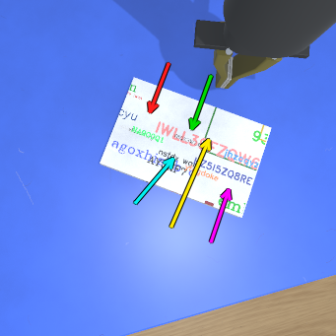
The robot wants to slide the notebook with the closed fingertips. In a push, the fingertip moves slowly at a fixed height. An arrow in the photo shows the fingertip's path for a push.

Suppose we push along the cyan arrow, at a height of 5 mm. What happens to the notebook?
It slides along with almost no turn.
